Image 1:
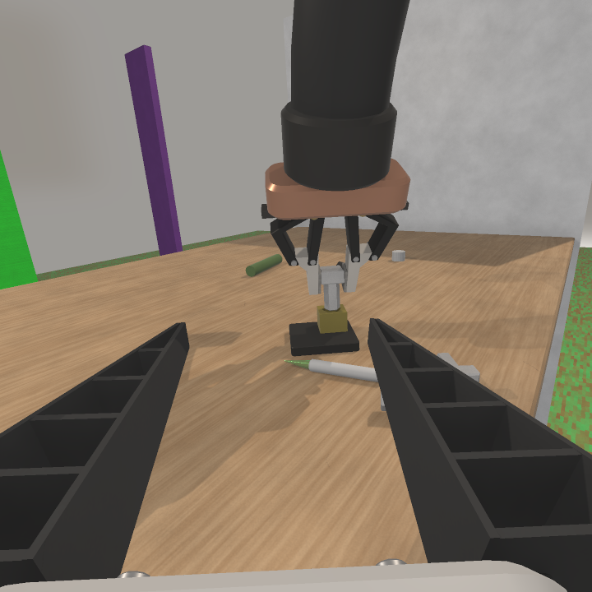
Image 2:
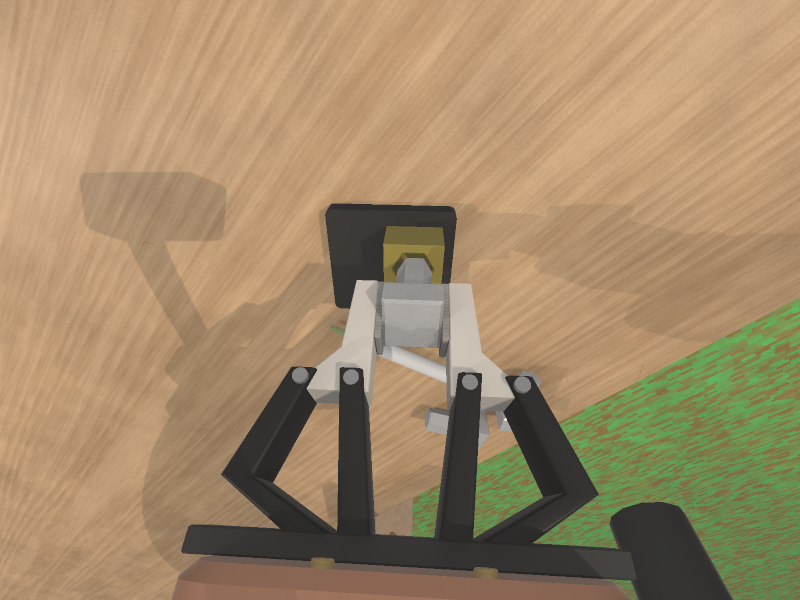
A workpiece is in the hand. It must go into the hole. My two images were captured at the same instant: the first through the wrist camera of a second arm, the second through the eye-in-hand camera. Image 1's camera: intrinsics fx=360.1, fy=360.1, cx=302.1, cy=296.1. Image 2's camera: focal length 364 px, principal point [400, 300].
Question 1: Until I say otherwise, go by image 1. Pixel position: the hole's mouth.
[331, 308]
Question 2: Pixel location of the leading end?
[332, 308]
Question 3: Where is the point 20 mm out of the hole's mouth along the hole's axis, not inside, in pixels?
[330, 287]
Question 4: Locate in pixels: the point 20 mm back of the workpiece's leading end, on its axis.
[331, 287]
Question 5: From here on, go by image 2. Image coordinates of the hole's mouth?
[413, 269]
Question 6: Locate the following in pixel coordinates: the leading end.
[414, 270]
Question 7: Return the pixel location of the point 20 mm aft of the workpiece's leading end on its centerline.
[413, 297]
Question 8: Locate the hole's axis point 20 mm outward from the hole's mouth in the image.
[411, 297]
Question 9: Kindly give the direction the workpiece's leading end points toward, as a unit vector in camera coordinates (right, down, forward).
[0.06, -0.56, 0.82]
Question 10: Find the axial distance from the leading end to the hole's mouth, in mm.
0 mm
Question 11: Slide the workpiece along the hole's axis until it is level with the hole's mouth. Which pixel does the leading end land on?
[414, 270]
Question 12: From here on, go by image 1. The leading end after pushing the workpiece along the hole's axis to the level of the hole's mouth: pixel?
[332, 308]
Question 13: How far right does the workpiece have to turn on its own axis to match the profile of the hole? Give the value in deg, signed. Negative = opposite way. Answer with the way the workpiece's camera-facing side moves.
0
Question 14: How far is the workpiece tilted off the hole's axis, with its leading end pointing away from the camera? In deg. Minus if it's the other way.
0
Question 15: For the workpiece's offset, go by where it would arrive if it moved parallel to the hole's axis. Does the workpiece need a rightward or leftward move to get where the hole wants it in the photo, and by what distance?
Leftward, 1 mm
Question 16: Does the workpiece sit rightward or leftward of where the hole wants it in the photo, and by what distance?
Rightward, 1 mm
